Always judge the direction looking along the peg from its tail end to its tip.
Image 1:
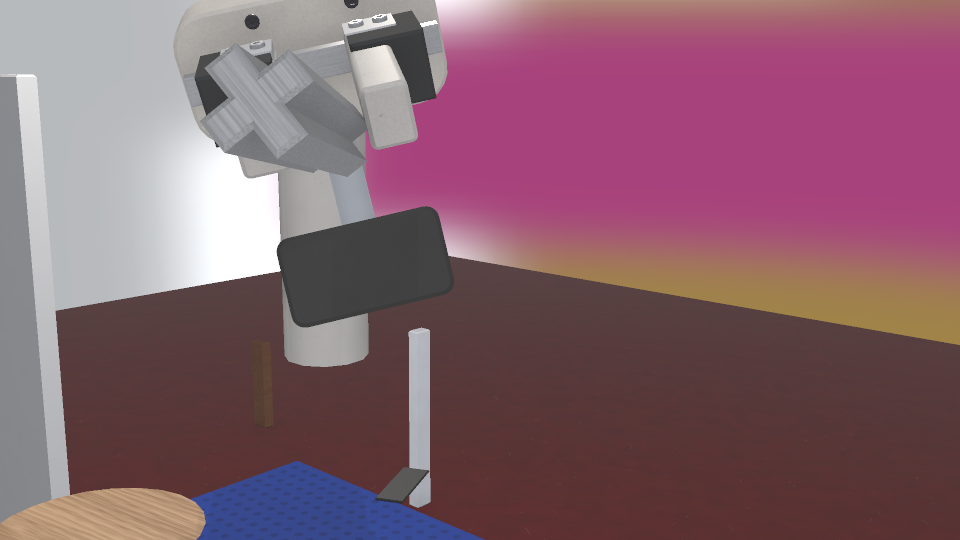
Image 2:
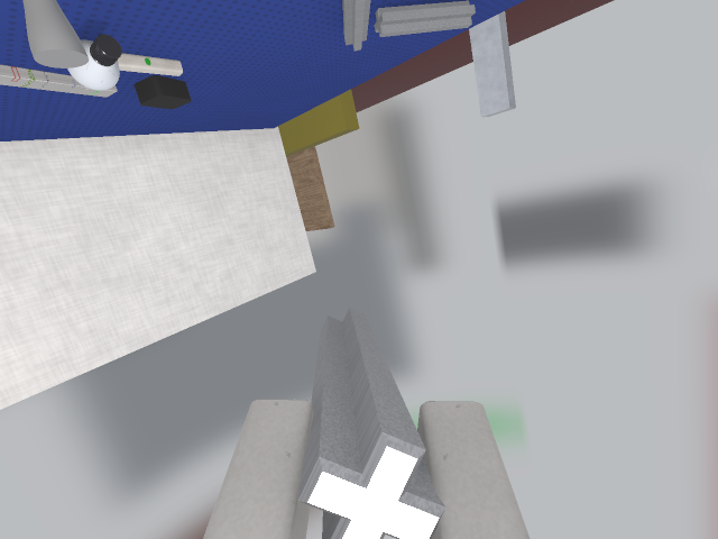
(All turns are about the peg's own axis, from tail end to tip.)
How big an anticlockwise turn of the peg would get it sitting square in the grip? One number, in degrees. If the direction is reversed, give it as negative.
25
